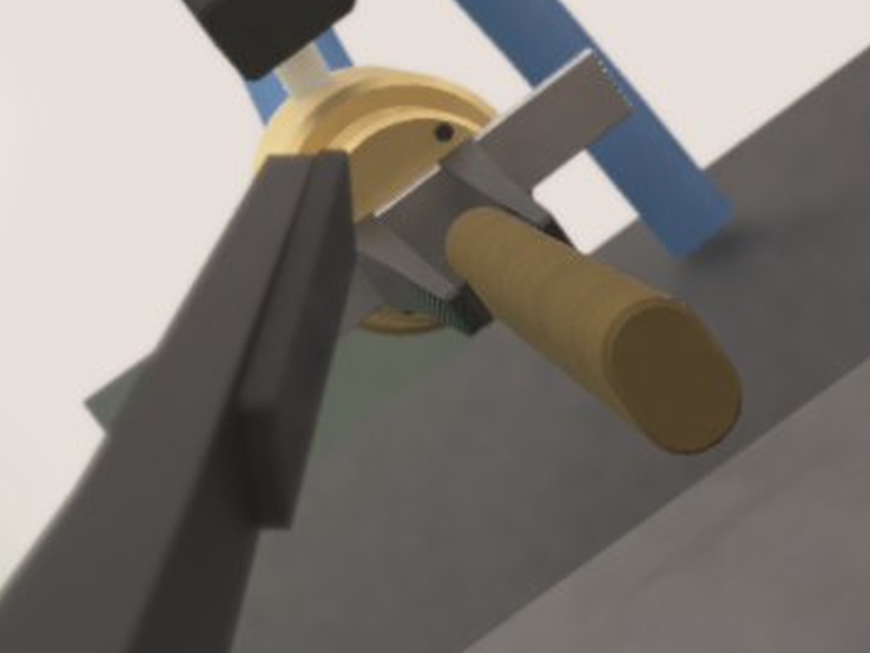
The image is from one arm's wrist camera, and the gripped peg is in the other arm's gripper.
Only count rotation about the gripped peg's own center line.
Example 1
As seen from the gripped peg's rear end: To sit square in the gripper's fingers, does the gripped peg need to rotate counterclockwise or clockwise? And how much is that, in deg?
0°
